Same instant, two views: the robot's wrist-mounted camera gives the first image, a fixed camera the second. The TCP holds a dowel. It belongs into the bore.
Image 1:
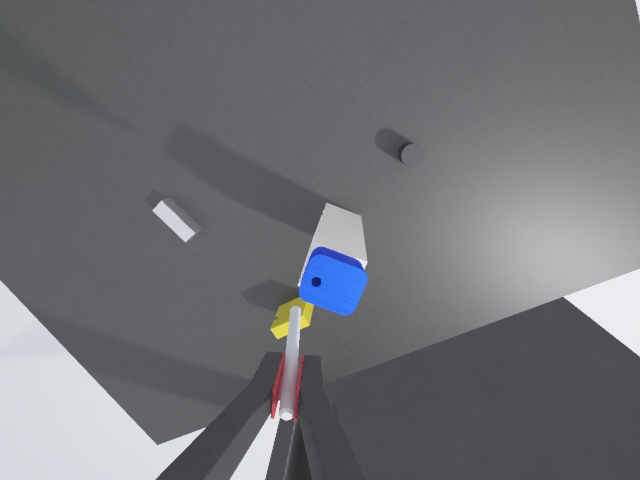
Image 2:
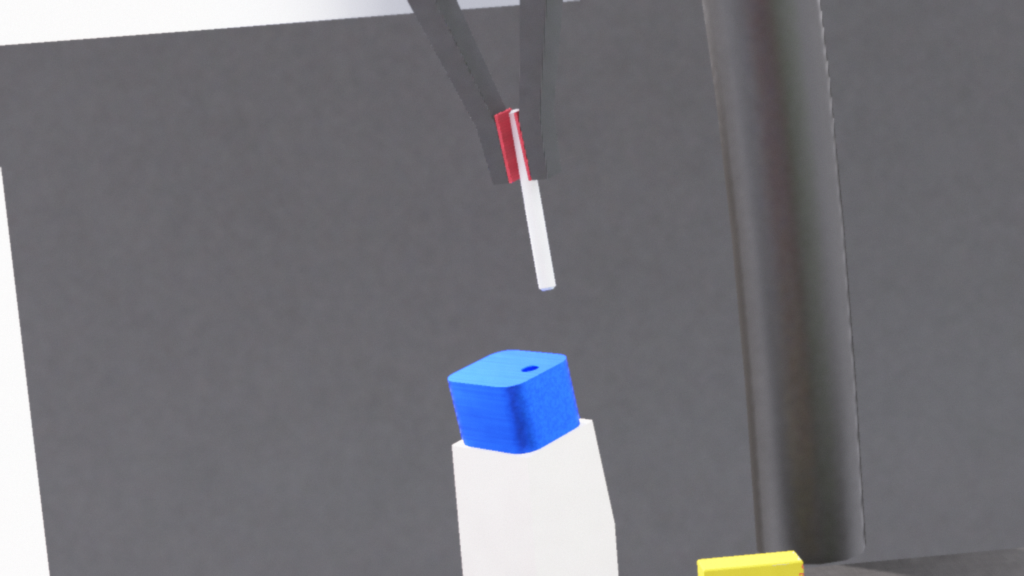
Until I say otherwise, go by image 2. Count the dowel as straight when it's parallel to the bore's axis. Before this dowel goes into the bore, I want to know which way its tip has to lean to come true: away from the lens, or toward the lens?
Away from the lens
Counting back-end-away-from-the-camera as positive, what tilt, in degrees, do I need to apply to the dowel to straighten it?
-11 degrees
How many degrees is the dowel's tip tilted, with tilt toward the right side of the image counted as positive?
-3°
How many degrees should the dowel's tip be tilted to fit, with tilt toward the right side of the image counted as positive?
3°
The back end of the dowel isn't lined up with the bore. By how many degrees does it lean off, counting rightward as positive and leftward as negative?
+3°
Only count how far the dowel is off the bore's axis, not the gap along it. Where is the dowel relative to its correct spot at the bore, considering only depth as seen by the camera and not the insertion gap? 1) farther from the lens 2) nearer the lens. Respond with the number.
1
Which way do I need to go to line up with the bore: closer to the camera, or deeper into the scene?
Closer to the camera.
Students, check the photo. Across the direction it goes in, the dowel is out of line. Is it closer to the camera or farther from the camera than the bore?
Farther
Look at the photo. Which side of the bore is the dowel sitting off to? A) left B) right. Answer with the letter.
B
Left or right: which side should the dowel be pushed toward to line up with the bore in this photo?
left
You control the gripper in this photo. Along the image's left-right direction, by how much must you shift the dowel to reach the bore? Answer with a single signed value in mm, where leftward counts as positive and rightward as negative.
+13.0 mm
